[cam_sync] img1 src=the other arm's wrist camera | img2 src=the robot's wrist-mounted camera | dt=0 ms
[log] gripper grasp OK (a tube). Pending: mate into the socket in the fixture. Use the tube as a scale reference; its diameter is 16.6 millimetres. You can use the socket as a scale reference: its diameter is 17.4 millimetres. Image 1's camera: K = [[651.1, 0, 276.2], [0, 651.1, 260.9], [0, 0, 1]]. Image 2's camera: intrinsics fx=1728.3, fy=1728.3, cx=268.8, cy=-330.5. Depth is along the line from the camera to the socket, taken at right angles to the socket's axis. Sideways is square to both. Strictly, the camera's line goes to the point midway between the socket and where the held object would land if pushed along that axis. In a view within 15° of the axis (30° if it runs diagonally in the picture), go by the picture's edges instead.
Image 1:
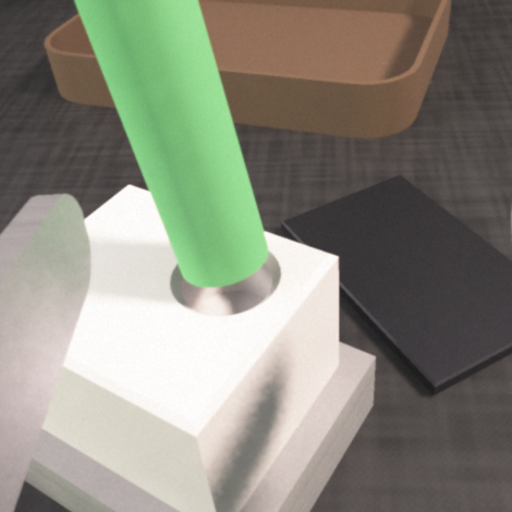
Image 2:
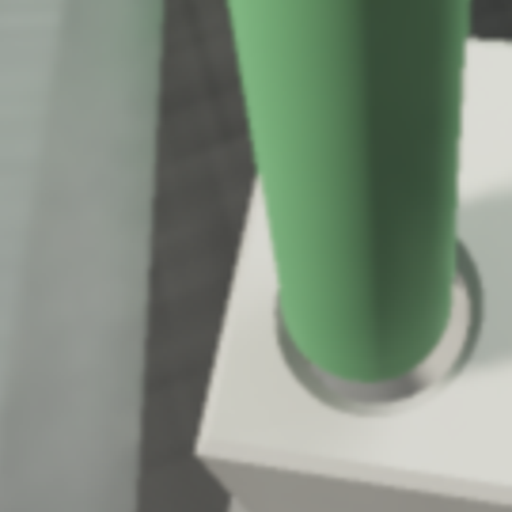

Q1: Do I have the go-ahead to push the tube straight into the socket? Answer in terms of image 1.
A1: No. Swing the tube's upper end 8° right and 7° to the near side, pivoting on its lower end. Then slide it straight in.
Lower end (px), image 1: (224, 258)
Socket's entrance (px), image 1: (225, 275)
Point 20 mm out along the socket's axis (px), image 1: (211, 188)
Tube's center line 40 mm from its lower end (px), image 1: (152, 45)
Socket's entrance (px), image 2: (377, 306)
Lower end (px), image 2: (366, 293)
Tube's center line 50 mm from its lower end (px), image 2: (353, 58)
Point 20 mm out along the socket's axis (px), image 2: (334, 224)
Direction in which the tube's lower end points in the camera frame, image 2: [0.06, 0.63, 0.78]
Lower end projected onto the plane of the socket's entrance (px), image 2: (375, 309)
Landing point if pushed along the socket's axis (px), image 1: (227, 275)

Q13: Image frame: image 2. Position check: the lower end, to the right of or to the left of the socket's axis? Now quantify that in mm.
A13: Left, 0.4 mm
